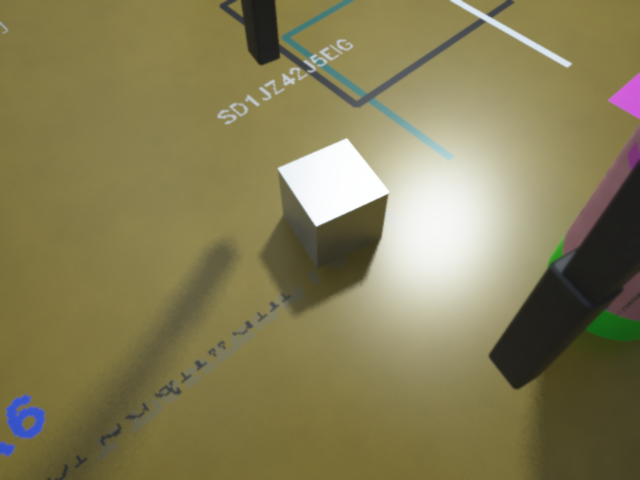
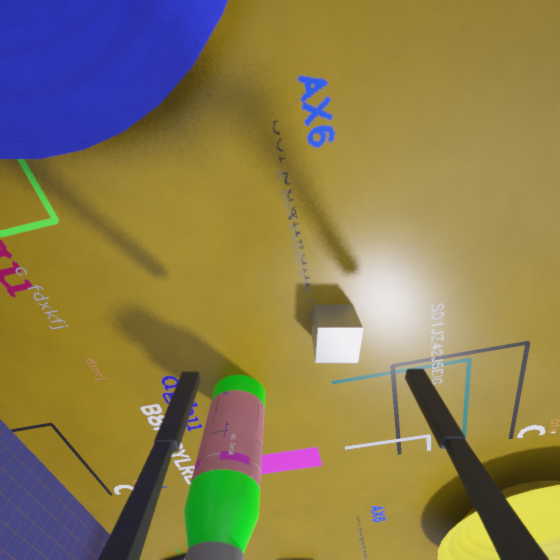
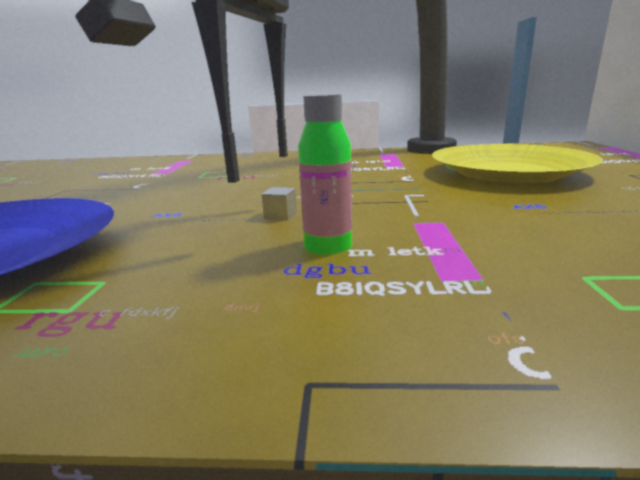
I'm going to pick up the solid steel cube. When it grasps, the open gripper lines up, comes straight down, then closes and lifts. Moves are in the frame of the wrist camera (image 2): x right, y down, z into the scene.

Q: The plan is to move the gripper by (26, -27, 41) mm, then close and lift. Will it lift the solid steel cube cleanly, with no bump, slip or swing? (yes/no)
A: yes
